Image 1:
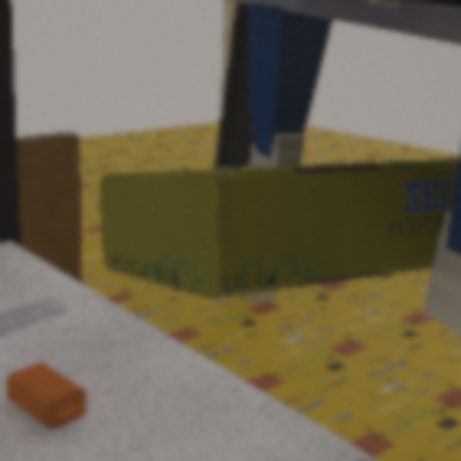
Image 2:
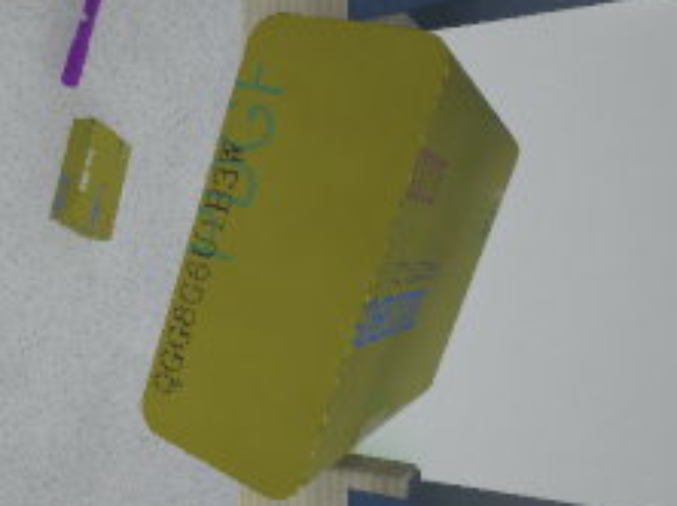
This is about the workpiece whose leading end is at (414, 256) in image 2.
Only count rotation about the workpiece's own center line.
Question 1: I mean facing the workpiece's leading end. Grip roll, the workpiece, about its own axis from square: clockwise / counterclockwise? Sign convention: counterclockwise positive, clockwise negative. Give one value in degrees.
18
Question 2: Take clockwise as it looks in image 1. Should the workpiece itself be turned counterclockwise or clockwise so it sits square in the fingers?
clockwise
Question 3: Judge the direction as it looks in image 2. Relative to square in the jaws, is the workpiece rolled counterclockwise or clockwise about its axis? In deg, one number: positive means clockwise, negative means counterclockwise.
18
